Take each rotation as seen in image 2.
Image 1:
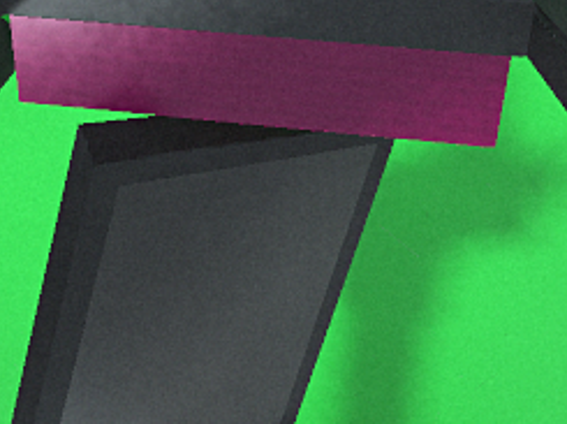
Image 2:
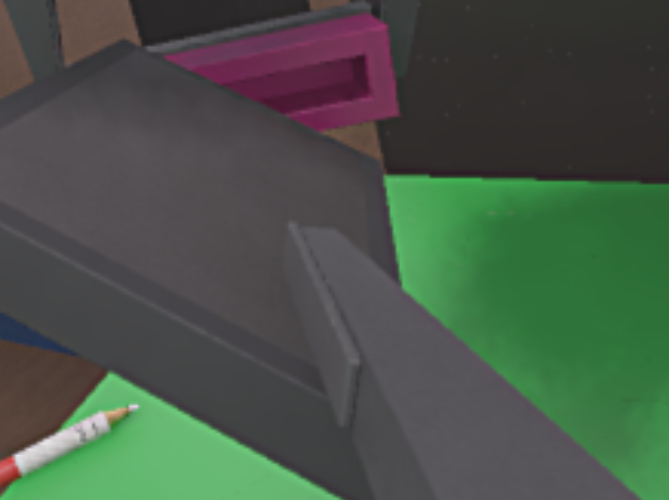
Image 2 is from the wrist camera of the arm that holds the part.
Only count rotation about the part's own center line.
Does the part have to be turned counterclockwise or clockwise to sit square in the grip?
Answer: Counterclockwise
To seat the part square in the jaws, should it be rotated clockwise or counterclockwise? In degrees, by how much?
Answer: Counterclockwise, 21°
